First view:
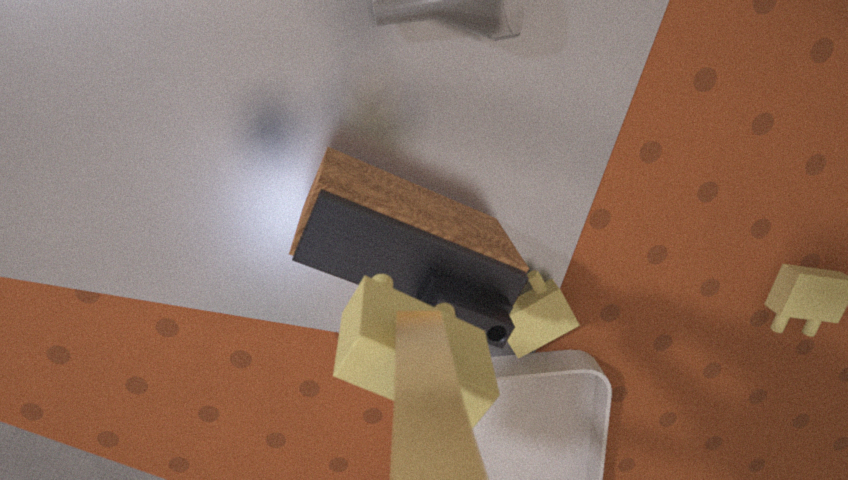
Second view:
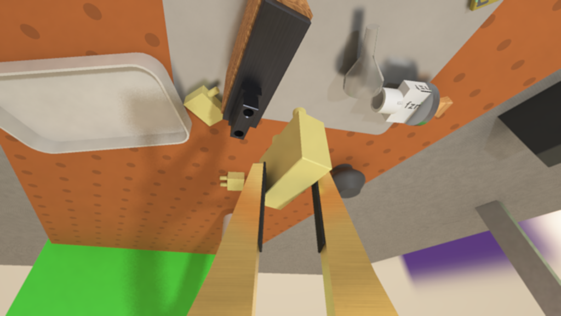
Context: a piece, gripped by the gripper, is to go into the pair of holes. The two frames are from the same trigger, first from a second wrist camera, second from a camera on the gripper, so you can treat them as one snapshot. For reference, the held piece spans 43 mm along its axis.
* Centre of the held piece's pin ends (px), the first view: (413, 297)
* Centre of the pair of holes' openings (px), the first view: (471, 325)
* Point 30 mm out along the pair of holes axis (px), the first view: (487, 369)
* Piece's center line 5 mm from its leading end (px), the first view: (413, 305)
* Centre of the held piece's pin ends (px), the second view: (288, 125)
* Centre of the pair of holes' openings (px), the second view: (243, 124)
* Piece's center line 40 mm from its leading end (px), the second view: (289, 183)
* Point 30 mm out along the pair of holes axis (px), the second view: (242, 155)
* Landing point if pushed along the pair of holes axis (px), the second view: (283, 93)
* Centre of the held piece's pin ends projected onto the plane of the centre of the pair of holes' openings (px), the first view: (406, 259)

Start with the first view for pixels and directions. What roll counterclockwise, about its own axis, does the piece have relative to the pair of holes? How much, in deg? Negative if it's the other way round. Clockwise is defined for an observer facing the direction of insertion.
-5

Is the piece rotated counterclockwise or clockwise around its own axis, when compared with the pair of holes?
Clockwise

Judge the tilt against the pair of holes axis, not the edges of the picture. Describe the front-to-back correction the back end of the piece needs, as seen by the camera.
Leaning toward the camera

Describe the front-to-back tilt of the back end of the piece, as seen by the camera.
Leaning away from the camera

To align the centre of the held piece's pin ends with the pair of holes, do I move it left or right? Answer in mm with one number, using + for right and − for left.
17.6

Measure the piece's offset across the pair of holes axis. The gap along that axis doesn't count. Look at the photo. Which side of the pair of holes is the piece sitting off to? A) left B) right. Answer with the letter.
A

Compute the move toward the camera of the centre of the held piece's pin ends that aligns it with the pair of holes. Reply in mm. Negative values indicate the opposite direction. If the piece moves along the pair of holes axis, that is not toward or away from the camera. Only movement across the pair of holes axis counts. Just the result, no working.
-35.5

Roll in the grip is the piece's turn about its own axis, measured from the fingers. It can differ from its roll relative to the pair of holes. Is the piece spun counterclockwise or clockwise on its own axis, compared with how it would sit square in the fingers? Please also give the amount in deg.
Clockwise, 29 degrees

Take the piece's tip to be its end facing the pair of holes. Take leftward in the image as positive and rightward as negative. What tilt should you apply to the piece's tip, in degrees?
4°

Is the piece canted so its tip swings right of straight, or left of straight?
Right
